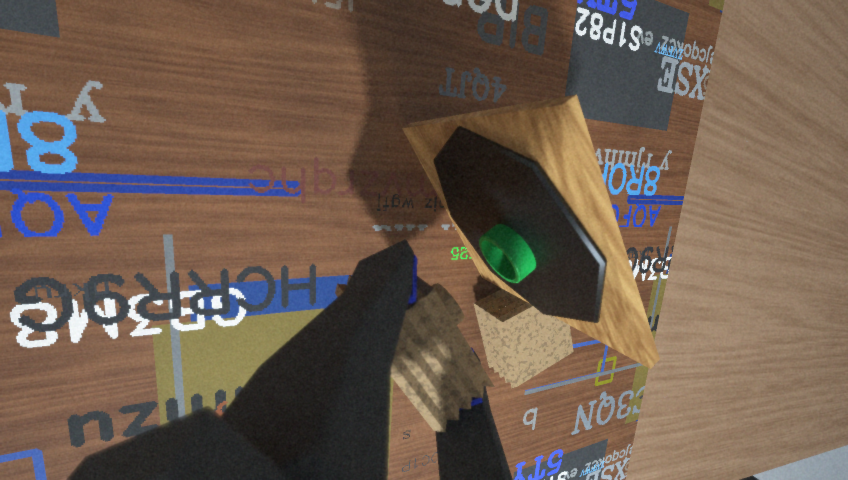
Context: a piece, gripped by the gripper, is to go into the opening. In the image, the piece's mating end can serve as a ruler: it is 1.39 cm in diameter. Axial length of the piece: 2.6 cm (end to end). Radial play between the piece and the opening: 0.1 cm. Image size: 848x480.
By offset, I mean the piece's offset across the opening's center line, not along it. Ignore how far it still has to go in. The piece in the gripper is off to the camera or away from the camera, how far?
To the camera, 3.2 mm.
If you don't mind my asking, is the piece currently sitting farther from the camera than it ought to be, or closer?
closer
